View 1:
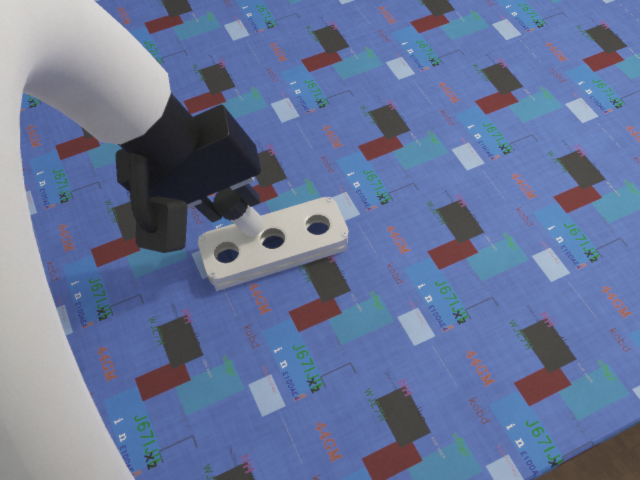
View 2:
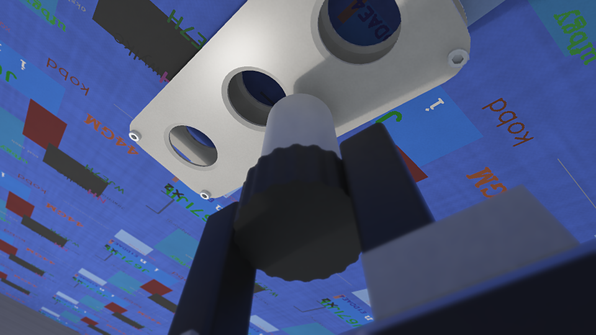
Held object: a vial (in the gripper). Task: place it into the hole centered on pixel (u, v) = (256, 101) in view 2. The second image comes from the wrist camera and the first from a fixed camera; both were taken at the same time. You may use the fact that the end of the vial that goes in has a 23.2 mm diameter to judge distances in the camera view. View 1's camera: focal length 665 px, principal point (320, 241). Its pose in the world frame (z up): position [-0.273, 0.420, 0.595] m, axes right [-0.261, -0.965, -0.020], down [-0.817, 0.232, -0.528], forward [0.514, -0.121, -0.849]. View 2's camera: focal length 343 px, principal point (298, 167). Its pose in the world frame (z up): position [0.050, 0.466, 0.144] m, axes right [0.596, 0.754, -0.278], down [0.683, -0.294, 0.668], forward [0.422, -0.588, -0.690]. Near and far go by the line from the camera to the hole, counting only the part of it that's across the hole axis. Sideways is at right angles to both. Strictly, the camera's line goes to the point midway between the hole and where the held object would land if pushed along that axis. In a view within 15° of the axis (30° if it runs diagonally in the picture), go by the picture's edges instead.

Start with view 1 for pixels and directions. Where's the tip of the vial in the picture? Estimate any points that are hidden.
(254, 226)
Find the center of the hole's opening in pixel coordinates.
(272, 237)
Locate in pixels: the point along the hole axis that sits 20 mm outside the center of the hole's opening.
(270, 226)
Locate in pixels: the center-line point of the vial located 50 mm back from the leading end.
(230, 202)
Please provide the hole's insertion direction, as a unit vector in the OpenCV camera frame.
[0.02, 0.53, 0.85]
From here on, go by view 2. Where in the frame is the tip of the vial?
(300, 123)
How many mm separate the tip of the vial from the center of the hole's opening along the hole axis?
7.9 mm
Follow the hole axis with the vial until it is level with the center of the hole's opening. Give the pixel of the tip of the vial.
(305, 111)
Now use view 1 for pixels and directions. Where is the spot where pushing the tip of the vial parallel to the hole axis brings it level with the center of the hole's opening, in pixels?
(255, 230)
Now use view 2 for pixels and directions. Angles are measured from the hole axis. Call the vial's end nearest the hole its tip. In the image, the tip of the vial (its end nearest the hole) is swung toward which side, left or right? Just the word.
left
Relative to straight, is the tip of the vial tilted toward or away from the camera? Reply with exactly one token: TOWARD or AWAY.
AWAY
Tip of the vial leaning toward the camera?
No
